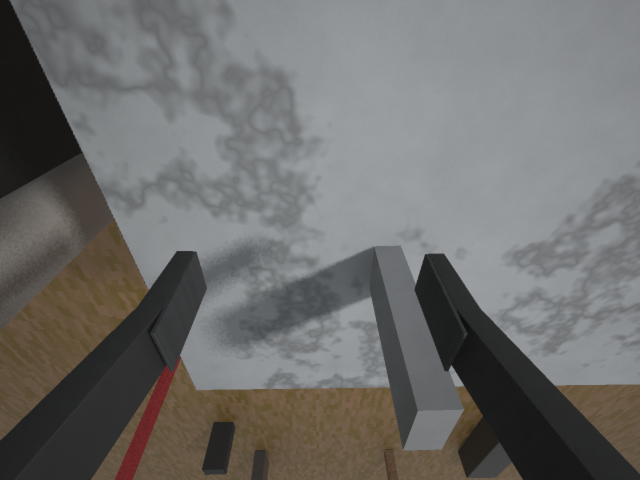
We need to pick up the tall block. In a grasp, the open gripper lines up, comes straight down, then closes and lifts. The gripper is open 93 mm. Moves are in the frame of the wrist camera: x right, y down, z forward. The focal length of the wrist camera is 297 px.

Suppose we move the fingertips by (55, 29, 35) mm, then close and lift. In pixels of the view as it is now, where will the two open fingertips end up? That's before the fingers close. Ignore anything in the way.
(328, 318) and (497, 318)

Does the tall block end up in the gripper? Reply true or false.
true

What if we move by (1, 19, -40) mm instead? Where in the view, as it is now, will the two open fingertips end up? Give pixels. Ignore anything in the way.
(152, 351) and (468, 351)

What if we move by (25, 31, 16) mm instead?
(267, 331) and (459, 332)
